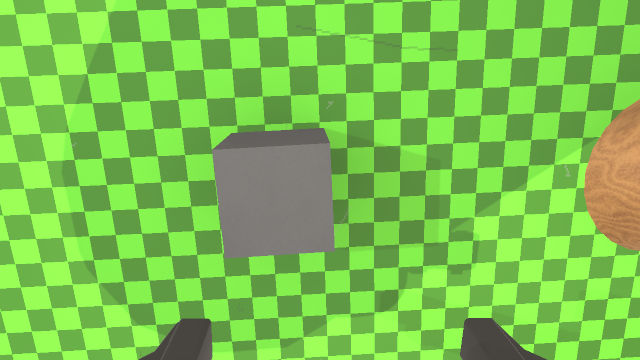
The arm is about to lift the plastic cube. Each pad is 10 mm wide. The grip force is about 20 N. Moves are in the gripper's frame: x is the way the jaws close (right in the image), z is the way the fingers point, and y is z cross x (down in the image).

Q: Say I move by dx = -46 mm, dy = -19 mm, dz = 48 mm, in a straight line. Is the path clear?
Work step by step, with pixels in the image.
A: Path of the gripper's tip: (338, 337) to (209, 214)
Height above the table: 52 mm to 4 mm
After 54 mm, a finger hits the plastic cube at (334, 251).
Answer: No.
